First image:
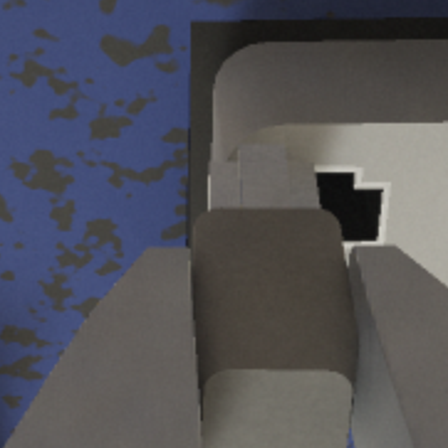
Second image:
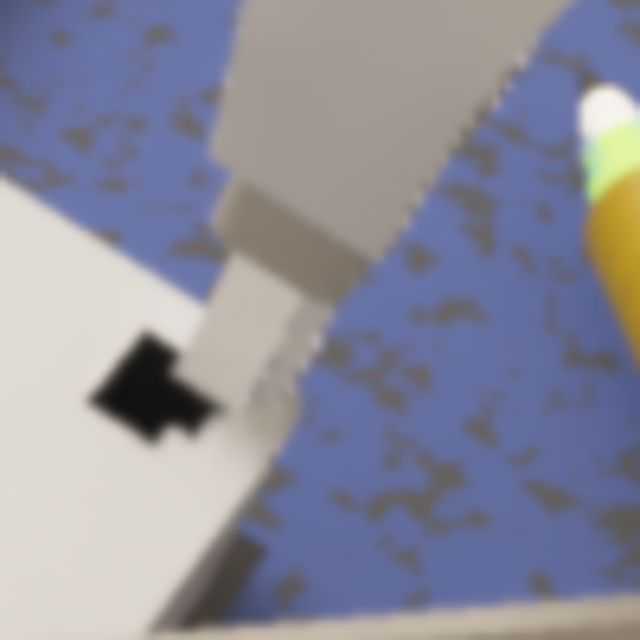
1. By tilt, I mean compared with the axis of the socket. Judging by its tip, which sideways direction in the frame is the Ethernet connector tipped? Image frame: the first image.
Right

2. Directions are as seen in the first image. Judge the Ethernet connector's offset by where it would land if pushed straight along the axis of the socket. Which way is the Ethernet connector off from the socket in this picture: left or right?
left

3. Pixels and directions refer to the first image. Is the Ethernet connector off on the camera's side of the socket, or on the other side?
the camera's side

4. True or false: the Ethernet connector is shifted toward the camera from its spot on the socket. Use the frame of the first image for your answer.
True

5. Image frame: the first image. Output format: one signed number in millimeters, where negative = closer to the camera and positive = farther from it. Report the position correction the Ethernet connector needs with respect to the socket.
5.9
